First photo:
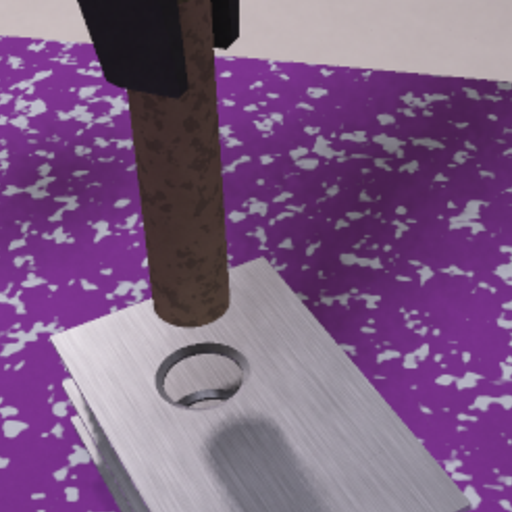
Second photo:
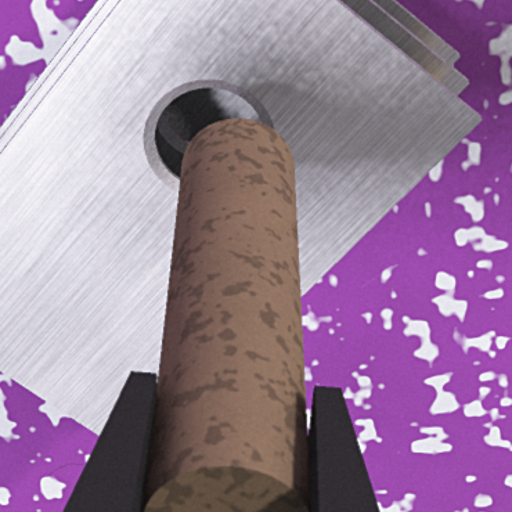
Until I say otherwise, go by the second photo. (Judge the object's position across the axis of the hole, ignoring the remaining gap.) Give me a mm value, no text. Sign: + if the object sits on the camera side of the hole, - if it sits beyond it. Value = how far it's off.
4.2
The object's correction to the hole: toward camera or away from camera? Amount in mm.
Away from camera, 4.2 mm.
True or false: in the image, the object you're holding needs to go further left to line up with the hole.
True
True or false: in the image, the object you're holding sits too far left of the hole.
False
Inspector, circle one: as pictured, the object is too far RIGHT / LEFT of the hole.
Right
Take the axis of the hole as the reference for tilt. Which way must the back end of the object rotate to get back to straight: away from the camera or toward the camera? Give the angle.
Toward the camera, 2.0°
